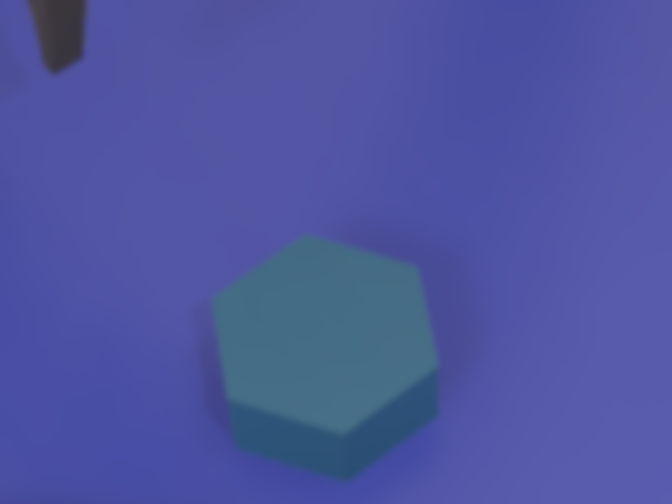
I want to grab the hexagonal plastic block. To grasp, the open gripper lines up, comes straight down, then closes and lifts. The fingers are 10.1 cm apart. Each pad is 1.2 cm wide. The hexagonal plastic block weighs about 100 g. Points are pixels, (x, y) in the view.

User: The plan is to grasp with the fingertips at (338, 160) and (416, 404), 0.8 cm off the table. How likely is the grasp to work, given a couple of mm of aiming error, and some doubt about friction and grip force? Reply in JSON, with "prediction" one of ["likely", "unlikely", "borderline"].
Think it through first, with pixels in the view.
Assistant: Way in: a finger hits the hexagonal plastic block at (429, 365).
Answer: {"prediction": "unlikely"}
